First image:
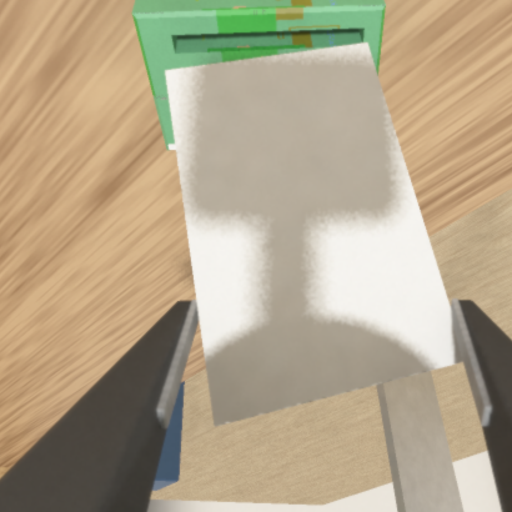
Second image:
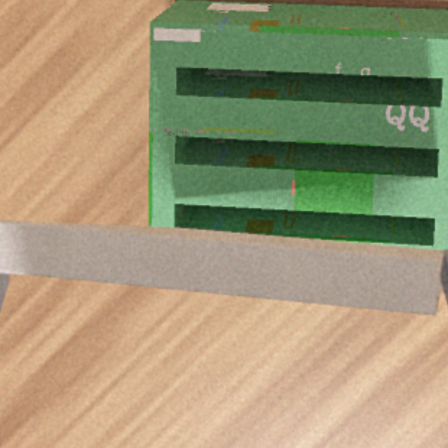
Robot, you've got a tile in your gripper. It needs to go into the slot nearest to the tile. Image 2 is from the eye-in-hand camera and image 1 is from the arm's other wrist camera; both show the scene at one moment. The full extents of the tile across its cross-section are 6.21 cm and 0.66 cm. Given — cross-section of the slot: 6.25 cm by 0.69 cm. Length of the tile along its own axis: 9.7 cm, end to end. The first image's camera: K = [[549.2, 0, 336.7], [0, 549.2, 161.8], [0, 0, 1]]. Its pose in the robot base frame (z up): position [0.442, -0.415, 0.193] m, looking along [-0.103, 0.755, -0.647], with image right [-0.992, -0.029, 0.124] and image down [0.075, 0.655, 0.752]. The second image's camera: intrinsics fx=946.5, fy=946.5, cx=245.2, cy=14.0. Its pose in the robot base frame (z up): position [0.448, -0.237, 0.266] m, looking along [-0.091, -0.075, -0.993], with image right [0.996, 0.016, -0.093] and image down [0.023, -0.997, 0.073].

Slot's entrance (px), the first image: (270, 40)
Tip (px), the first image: (269, 61)
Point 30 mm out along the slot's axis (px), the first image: (274, 97)
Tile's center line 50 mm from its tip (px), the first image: (303, 211)
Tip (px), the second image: (303, 253)
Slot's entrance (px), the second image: (302, 224)
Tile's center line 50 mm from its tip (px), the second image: (260, 257)
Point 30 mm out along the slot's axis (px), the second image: (297, 276)
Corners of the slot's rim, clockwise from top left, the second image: (174, 203), (435, 218), (433, 246), (174, 230)
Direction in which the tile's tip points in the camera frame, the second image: [0.21, 0.23, 0.95]
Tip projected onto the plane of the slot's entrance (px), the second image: (305, 230)
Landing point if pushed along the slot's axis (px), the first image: (268, 36)
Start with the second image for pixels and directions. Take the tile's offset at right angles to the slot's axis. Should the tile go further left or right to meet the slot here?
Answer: left
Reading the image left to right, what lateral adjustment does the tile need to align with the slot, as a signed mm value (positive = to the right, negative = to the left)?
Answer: -0.8 mm
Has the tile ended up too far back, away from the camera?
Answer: Yes
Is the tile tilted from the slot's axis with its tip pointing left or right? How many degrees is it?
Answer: Right, 9°
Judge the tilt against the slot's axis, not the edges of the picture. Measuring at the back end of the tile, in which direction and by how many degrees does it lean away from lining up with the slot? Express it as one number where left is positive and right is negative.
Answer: +9°
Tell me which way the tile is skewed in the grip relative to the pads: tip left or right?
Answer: Right
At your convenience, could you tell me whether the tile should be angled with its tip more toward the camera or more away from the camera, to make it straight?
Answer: Toward
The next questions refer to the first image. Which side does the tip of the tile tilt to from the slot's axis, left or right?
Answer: Left
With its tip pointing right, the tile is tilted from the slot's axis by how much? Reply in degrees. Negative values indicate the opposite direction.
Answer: -7
